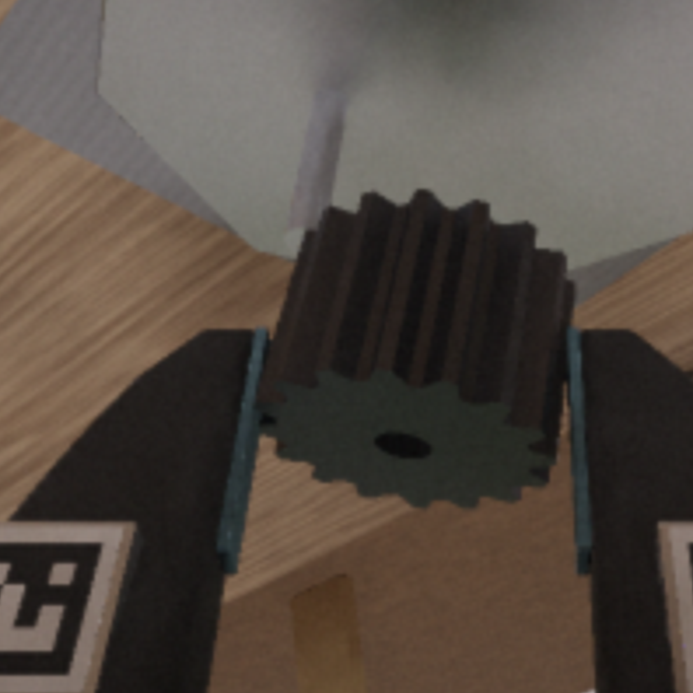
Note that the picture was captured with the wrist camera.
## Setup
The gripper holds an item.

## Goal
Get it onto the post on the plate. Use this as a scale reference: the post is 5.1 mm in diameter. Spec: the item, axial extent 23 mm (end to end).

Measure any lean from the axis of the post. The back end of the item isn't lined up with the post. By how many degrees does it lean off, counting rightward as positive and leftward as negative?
-5.2°
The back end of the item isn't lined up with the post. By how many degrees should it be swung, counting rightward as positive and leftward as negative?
+5.2°
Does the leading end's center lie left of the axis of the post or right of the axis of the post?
right
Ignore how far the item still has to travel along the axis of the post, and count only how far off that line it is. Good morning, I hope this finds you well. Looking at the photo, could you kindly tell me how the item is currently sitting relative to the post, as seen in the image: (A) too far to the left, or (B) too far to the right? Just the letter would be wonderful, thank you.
B
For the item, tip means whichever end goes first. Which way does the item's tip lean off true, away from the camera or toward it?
Toward
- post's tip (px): (304, 240)
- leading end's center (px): (437, 274)
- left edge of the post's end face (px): (283, 238)
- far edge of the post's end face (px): (303, 253)
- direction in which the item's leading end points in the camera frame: [0.14, -0.76, 0.63]
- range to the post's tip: 15.0 cm
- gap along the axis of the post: 4 mm
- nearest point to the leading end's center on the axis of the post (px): (299, 265)
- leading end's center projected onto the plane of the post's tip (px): (439, 249)
